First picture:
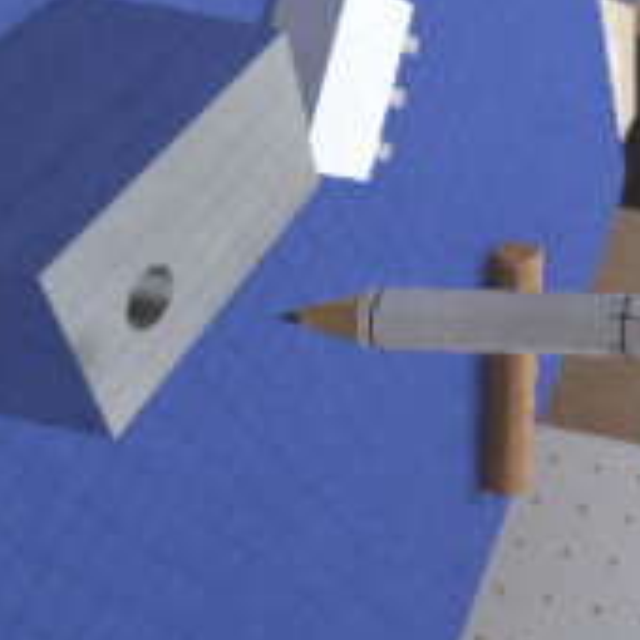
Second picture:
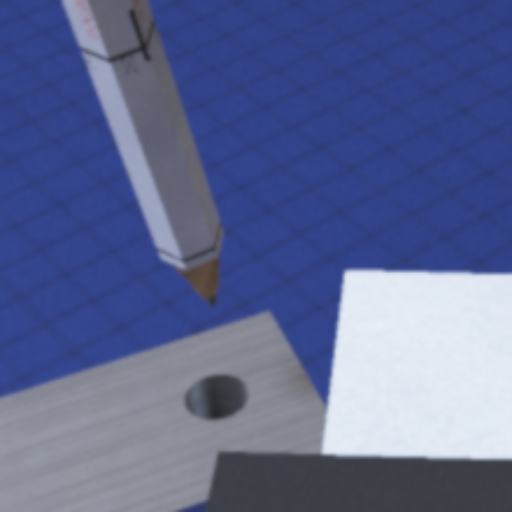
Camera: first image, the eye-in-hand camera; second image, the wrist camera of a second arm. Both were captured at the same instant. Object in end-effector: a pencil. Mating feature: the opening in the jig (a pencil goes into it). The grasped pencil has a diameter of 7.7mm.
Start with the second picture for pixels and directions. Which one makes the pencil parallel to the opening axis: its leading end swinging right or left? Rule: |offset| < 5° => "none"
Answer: Left

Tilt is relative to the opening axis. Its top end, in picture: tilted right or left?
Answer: left

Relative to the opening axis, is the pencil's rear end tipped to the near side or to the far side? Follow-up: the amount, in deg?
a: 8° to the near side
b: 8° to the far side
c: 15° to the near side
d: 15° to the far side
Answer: a

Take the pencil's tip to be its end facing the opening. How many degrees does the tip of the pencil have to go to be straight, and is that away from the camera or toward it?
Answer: 8°, toward the camera

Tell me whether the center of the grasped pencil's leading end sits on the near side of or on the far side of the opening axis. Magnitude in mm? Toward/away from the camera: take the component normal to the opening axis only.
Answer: Near side, 2.9 mm

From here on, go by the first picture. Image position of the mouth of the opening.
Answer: [150, 298]

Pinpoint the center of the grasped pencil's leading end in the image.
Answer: [281, 316]

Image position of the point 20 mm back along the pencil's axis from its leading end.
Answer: [449, 320]

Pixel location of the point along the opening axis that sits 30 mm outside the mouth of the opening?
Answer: [388, 346]

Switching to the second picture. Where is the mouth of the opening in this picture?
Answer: [216, 396]

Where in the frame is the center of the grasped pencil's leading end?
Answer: [213, 304]

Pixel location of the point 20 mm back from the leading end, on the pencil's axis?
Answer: [171, 186]

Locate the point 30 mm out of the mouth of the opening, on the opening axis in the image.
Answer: [180, 210]

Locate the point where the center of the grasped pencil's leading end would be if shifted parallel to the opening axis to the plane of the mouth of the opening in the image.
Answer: [233, 409]

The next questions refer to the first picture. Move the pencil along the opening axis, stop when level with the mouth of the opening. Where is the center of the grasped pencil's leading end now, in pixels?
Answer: [138, 287]
